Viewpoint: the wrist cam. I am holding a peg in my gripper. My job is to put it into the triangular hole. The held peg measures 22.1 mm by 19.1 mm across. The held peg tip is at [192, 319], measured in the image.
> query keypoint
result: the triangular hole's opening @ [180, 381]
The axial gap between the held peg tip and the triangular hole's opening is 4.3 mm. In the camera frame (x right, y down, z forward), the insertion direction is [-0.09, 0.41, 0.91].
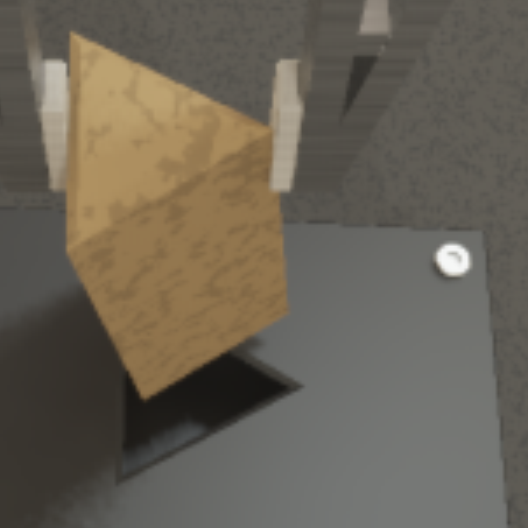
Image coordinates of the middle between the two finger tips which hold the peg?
[171, 168]
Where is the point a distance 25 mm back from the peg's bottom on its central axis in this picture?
[174, 261]
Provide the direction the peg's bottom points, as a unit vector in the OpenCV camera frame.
[0.10, 0.34, 0.94]
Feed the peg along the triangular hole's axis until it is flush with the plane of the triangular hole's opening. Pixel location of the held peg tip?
[188, 330]
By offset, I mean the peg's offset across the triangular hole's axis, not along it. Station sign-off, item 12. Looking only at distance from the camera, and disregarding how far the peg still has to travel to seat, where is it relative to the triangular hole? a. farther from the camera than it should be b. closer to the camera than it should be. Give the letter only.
a
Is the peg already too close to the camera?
No
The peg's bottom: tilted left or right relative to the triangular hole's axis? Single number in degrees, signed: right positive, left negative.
+9
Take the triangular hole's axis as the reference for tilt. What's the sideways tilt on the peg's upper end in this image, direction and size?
Left, 9°
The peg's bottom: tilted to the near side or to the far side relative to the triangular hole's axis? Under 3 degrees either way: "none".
far side
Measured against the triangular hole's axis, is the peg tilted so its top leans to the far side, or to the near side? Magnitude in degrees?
8 degrees to the near side
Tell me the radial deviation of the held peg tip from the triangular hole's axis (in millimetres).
7.4
